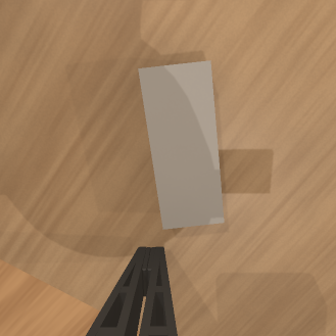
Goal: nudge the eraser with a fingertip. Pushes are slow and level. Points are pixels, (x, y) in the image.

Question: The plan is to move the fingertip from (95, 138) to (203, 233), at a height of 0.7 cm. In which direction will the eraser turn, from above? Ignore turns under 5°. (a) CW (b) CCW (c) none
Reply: b
